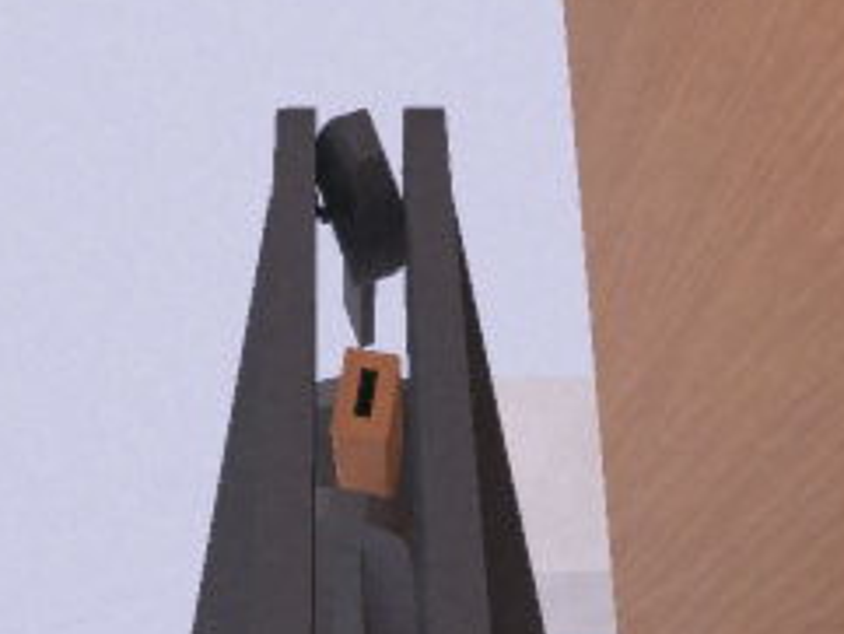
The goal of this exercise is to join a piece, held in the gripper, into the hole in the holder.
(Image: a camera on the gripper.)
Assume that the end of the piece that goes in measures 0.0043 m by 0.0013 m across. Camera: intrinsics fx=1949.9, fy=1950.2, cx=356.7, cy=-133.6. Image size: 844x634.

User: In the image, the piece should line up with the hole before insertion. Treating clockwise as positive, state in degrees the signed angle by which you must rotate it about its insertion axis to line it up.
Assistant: +29°
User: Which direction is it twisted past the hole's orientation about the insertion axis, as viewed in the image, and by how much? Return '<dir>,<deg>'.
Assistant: counterclockwise,29
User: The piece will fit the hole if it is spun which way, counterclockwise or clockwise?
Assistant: clockwise
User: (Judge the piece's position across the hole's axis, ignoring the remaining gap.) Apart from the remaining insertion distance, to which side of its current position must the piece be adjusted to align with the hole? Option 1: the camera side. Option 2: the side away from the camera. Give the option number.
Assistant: 1
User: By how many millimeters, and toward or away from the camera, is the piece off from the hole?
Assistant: 1.7 mm away from the camera.
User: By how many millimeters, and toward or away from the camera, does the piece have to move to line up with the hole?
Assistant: 1.7 mm toward the camera.
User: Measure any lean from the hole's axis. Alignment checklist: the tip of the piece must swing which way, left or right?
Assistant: right
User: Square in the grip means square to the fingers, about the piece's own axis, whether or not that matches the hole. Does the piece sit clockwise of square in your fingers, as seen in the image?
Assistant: No
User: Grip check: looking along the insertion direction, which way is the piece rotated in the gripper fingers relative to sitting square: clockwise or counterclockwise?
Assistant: Counterclockwise
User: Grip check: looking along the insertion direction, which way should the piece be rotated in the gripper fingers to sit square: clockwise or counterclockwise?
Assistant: Clockwise
